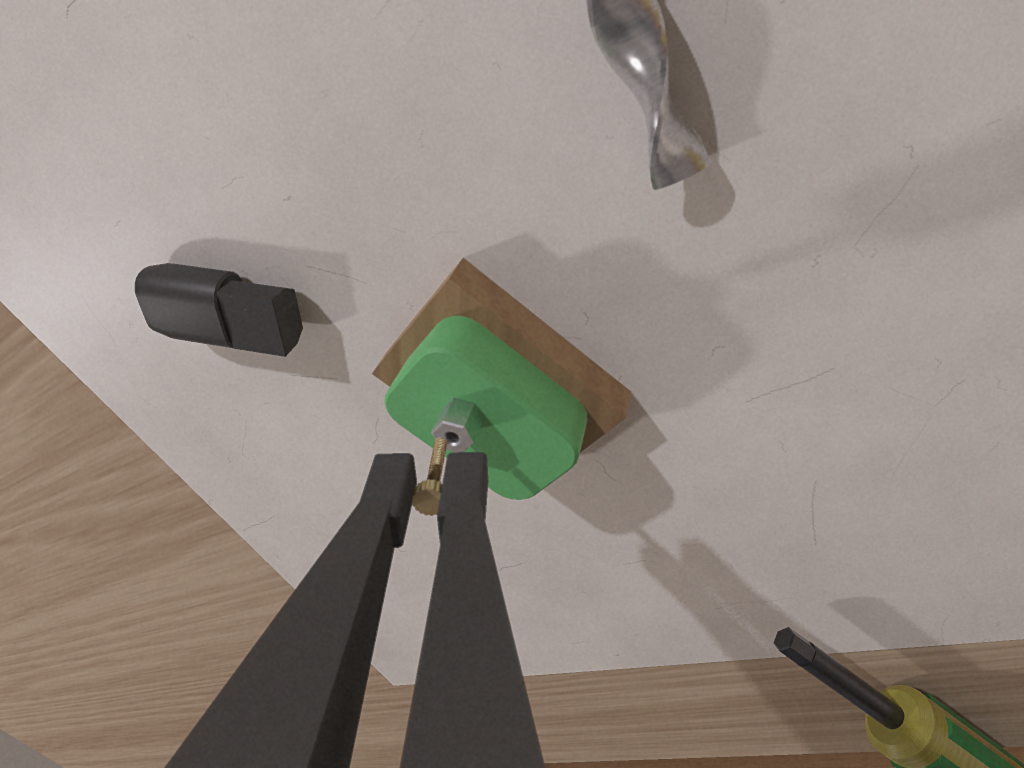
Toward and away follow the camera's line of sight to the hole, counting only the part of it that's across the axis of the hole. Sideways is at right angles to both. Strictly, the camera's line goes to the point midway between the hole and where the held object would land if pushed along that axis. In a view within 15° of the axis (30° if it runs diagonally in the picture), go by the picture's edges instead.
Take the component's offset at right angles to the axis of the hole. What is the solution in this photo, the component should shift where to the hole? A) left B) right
B

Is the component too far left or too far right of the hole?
left

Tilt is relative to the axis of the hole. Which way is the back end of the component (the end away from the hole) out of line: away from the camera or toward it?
Toward it

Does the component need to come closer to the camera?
No.

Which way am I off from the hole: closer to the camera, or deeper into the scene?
Closer to the camera.

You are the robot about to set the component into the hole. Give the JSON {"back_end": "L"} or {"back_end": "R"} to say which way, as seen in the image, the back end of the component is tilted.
{"back_end": "R"}
